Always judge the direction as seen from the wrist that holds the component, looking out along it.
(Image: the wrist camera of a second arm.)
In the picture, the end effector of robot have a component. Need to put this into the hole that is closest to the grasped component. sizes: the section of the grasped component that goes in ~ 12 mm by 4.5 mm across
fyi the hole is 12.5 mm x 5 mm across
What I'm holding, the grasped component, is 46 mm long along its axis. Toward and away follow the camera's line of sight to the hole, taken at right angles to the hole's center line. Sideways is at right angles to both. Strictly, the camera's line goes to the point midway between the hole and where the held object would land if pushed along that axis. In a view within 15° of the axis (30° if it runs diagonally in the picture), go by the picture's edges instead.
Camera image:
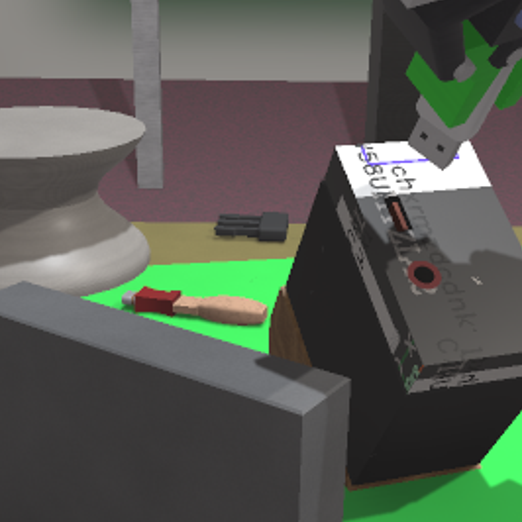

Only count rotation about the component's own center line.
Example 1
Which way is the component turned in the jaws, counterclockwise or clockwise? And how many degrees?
15 degrees counterclockwise
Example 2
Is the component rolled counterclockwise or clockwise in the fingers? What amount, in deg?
15 degrees counterclockwise
